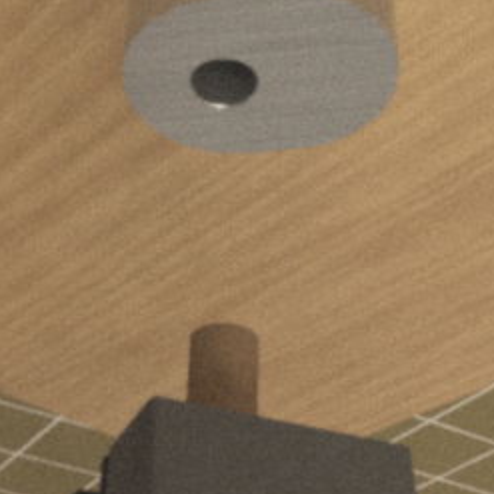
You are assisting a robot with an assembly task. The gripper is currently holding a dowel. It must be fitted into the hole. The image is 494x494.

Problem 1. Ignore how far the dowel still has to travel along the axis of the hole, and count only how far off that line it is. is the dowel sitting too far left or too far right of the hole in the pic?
too far right
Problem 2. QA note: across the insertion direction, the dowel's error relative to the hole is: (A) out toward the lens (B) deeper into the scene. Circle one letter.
B
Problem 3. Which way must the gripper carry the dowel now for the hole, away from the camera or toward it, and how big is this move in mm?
Toward the camera, 0.9 mm.
